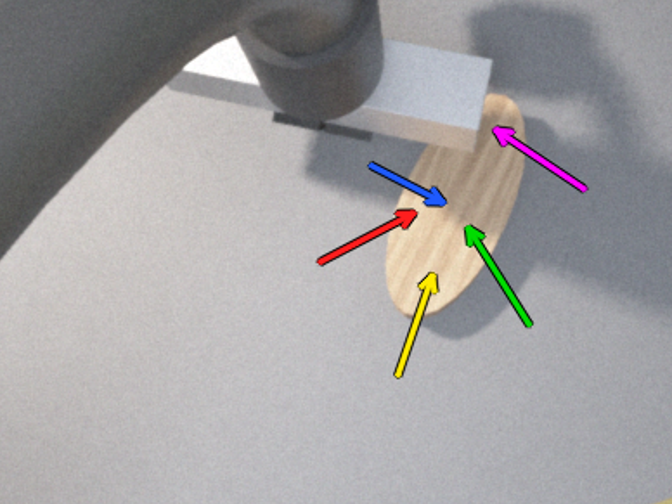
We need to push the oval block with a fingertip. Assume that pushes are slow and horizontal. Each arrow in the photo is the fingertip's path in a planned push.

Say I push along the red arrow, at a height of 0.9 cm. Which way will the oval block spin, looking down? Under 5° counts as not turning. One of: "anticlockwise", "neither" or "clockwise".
neither
